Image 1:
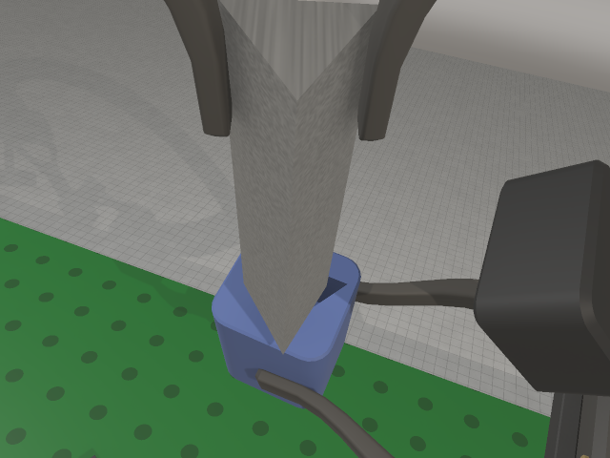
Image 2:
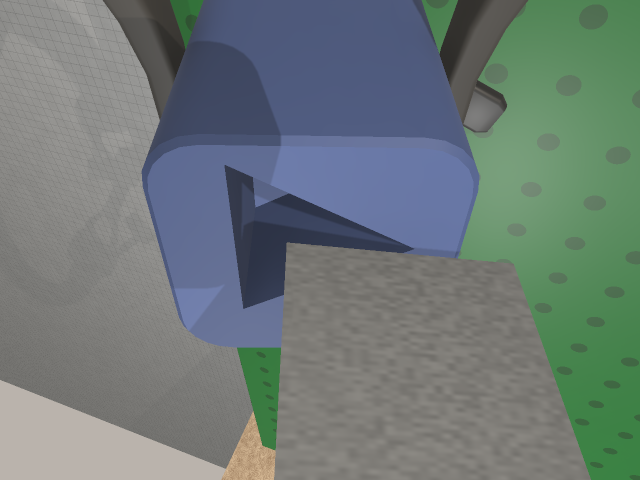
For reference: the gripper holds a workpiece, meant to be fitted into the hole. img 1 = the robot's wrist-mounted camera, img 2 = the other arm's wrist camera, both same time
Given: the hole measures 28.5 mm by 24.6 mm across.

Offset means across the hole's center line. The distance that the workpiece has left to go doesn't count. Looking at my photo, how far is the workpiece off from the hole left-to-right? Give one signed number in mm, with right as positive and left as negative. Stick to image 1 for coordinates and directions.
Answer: -5.3 mm
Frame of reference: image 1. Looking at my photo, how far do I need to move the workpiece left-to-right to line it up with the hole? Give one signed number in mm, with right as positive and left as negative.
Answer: +5.3 mm
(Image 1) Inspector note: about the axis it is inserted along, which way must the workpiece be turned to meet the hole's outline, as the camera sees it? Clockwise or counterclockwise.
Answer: clockwise
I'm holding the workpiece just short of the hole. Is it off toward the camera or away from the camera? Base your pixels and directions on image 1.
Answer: It's off toward the camera.
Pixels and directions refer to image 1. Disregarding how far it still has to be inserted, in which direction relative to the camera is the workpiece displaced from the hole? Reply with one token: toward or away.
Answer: toward
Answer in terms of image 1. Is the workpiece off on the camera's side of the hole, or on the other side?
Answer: the camera's side
